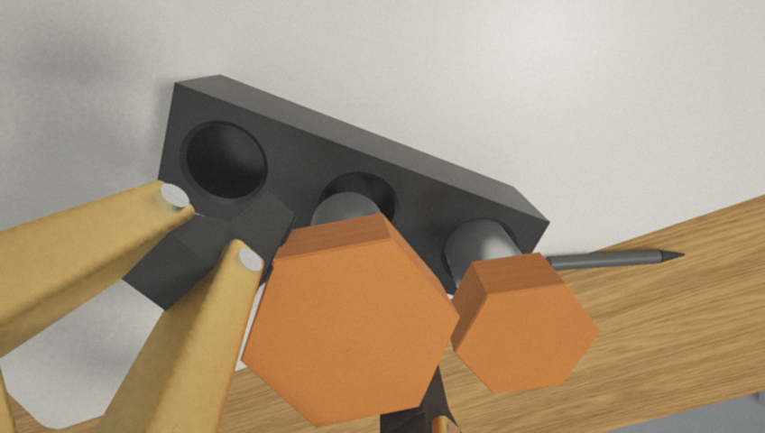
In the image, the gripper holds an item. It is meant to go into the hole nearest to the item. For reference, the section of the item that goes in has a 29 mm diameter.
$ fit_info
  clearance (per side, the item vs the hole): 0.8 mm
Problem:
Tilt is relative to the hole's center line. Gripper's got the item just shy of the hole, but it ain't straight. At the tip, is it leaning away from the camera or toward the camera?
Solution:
Away
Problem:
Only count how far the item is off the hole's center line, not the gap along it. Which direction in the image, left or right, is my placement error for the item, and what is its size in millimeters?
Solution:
Left, 4 mm
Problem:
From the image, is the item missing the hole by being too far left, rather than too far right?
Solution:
Yes
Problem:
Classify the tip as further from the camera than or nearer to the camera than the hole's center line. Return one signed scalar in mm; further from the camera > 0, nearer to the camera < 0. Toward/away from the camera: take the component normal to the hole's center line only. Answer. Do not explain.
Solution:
+4
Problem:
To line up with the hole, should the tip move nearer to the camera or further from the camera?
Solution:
Nearer
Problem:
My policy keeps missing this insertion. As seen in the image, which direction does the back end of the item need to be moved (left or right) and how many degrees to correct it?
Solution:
Left, 3 degrees
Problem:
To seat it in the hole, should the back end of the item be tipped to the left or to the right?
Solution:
left
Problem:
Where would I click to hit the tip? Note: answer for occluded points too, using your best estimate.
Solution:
x=347, y=226
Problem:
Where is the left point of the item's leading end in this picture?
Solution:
x=316, y=223
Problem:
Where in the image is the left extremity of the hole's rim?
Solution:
x=322, y=207
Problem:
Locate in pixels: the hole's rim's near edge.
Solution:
x=362, y=176
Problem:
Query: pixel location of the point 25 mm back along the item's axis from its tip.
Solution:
x=348, y=246
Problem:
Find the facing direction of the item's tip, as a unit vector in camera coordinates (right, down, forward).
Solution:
[-0.09, -0.25, 0.96]
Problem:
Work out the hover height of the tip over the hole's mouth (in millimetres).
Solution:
8
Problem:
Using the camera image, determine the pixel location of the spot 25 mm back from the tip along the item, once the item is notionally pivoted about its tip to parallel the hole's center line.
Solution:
x=344, y=256
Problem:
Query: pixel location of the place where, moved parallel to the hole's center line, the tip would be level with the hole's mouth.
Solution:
x=349, y=218
